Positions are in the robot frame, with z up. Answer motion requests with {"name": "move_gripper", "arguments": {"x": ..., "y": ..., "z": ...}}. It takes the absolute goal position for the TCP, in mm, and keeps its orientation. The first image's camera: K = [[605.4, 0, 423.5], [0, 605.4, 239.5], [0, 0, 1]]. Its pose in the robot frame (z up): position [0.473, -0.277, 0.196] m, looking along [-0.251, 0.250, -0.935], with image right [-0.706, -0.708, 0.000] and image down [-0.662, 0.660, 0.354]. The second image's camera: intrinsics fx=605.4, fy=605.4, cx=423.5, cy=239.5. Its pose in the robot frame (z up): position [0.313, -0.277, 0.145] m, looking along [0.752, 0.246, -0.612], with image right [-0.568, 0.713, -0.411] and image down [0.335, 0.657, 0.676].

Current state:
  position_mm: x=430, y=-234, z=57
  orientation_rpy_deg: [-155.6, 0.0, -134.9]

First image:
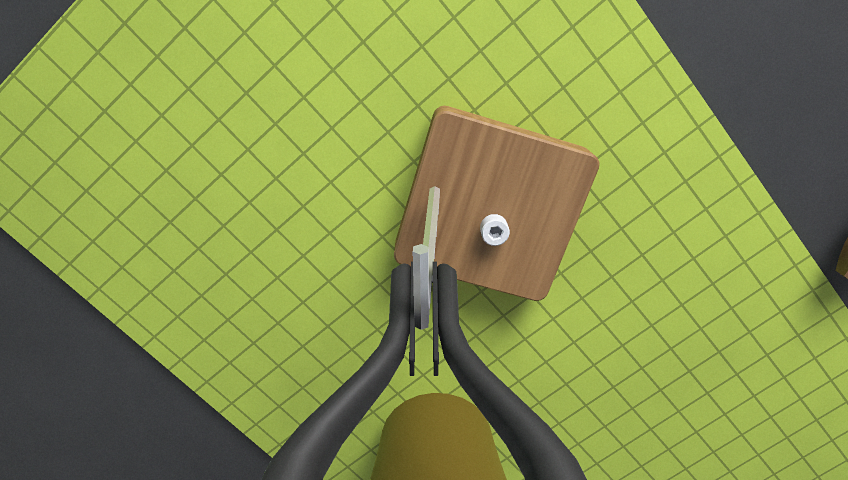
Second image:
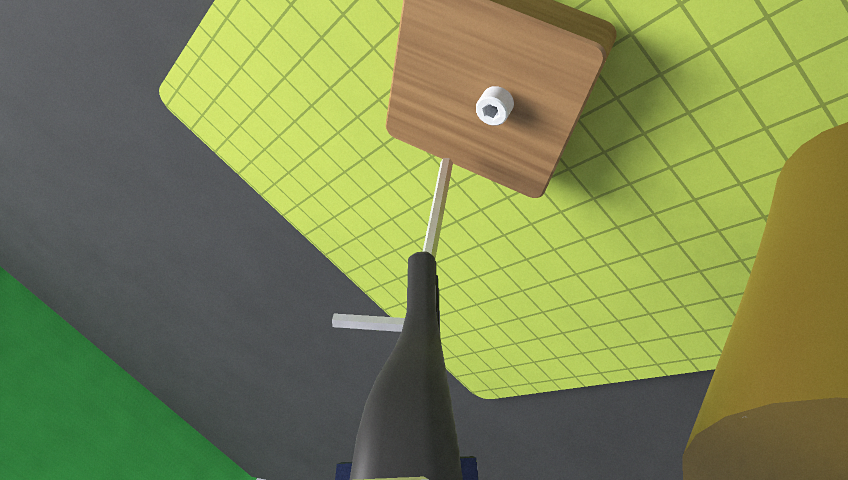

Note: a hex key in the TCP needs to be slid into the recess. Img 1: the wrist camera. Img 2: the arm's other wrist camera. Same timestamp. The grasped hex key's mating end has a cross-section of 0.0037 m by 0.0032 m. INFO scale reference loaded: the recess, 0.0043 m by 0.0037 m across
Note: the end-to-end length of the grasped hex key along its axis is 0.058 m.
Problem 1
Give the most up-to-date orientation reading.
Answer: [-155.6, 0.0, -134.9]
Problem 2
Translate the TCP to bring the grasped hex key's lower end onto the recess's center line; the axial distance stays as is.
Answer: {"name": "move_gripper", "arguments": {"x": 407, "y": -238, "z": 57}}
